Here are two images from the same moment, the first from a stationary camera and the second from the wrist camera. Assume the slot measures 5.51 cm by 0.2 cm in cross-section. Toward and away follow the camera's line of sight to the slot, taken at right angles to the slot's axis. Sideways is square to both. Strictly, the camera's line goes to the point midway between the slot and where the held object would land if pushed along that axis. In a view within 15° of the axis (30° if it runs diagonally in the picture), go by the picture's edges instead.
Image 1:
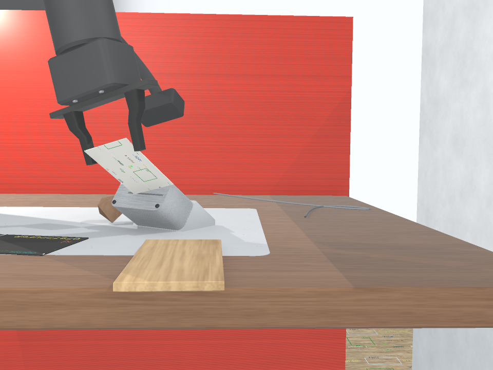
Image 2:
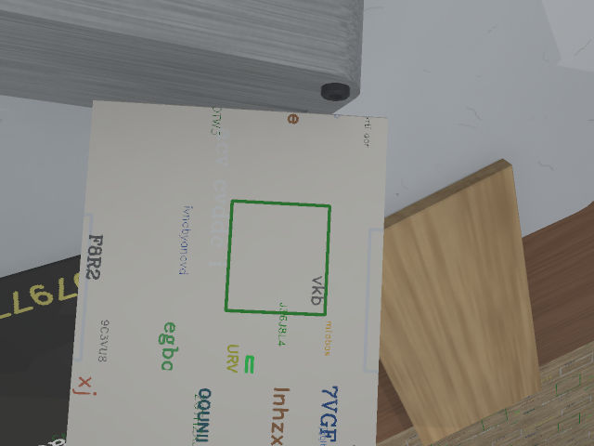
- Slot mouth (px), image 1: (145, 193)
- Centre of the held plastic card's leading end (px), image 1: (153, 189)
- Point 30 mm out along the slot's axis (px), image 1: (129, 179)
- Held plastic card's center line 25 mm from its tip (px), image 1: (140, 177)
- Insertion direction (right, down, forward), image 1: [0.44, 0.53, 0.72]
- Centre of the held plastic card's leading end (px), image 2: (242, 109)
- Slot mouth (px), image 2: (168, 89)
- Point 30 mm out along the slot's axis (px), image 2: (157, 251)
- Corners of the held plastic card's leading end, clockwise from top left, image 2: (100, 99), (380, 116), (379, 118), (102, 101)
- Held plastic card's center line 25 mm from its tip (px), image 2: (234, 244)
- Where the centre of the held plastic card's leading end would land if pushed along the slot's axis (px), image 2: (243, 92)
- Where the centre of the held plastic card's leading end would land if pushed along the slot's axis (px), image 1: (155, 190)

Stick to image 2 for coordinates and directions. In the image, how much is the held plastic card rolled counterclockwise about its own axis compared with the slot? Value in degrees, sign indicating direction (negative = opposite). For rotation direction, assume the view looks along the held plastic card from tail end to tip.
17

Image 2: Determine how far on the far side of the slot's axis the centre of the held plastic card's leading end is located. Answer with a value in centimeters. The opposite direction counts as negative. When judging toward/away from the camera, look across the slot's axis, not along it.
-0.33

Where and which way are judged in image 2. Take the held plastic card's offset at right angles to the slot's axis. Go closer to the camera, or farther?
Farther.

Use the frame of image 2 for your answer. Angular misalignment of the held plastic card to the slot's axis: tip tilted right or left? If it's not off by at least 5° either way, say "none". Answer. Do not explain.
none

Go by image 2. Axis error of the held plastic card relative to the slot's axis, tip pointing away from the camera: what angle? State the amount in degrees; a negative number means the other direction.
0
